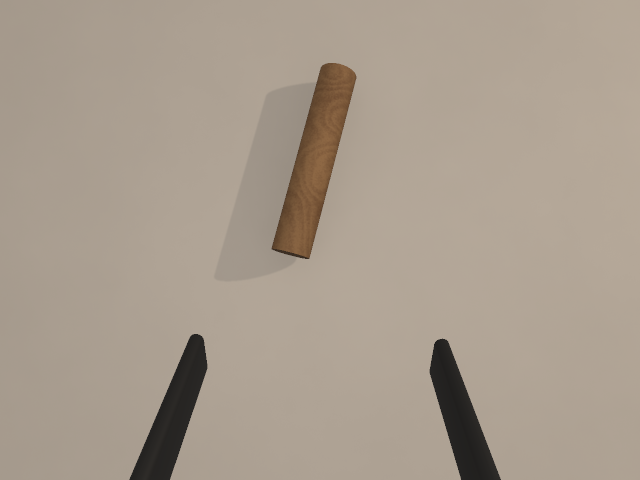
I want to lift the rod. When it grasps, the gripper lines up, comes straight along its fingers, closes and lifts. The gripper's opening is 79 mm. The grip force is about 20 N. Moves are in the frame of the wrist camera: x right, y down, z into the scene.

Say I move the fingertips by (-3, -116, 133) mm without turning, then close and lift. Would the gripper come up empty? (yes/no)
yes
